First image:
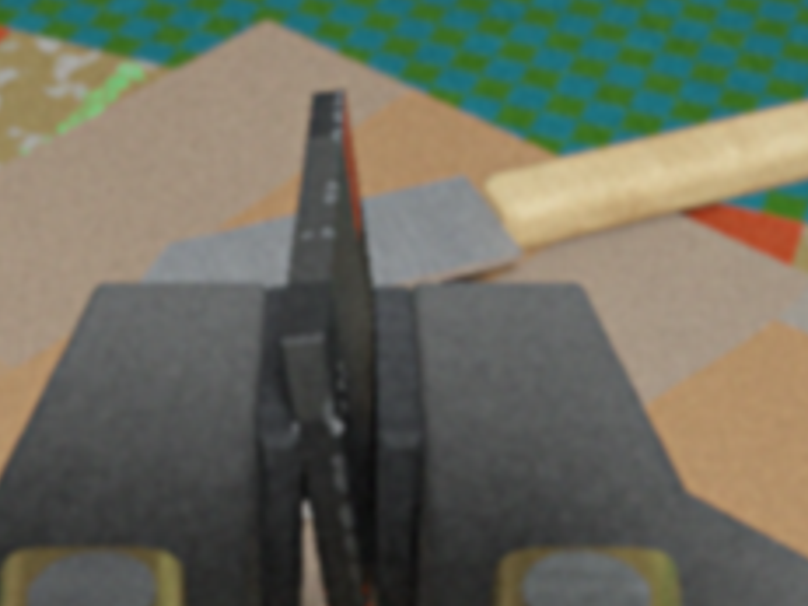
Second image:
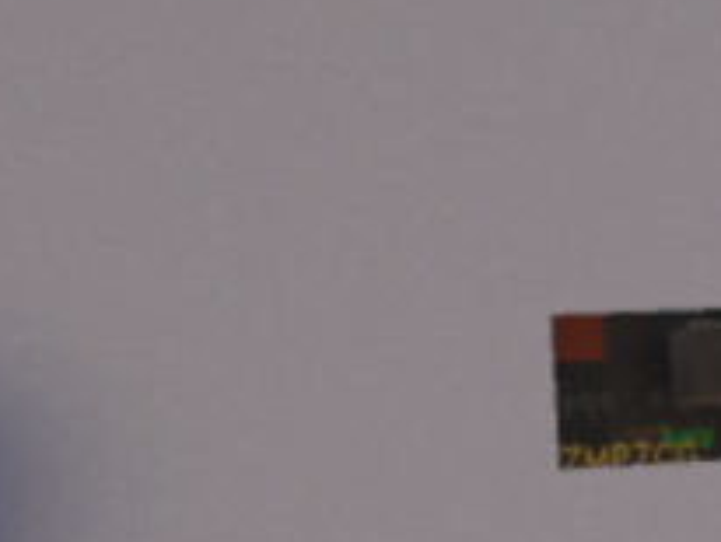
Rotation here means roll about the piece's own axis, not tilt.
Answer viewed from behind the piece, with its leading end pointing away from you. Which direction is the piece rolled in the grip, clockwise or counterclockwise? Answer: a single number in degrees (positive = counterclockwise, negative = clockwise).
8
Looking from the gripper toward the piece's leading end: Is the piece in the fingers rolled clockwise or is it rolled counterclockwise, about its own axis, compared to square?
Counterclockwise
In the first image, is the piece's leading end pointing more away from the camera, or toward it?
Away
